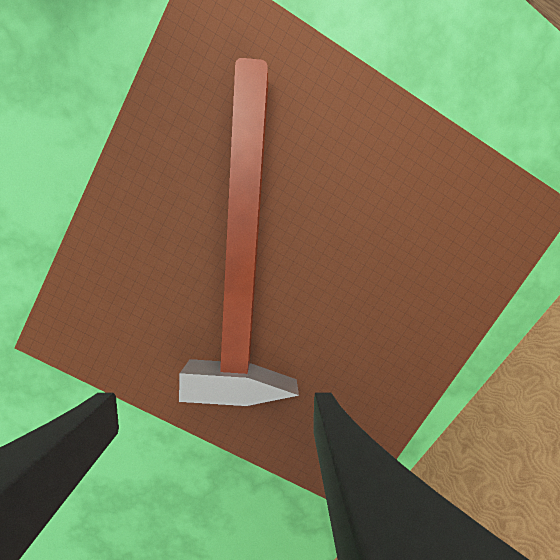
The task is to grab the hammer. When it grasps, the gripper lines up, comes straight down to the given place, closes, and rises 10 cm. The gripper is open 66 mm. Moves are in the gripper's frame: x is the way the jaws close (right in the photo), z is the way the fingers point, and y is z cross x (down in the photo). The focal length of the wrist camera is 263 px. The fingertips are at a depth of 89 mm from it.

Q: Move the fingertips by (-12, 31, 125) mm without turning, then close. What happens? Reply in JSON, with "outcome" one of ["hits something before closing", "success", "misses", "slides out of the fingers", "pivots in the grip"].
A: {"outcome": "success"}

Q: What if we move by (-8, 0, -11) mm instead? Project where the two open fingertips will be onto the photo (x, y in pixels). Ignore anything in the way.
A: (69, 435) and (292, 435)

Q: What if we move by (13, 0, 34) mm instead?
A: (189, 364) and (331, 364)

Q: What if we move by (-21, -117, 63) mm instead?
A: (129, 119) and (261, 121)
